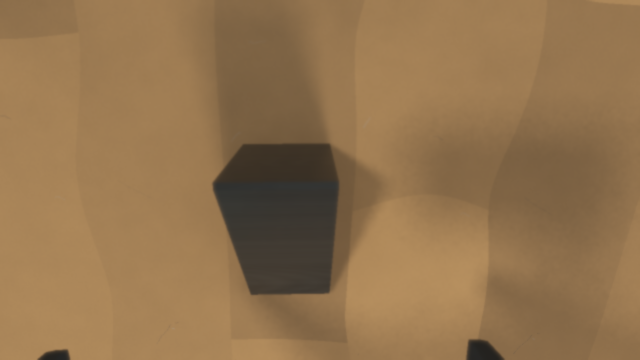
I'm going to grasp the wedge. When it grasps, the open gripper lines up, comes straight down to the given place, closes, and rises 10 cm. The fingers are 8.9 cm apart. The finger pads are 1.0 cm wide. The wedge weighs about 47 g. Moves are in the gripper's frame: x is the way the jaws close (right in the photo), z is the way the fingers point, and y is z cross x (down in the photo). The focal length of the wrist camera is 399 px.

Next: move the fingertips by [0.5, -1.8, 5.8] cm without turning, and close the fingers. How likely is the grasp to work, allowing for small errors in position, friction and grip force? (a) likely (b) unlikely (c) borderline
a

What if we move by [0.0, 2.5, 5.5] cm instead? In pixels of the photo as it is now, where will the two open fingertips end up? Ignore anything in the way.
[168, 311] and [405, 306]

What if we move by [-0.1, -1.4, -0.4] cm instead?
[43, 324] and [477, 313]
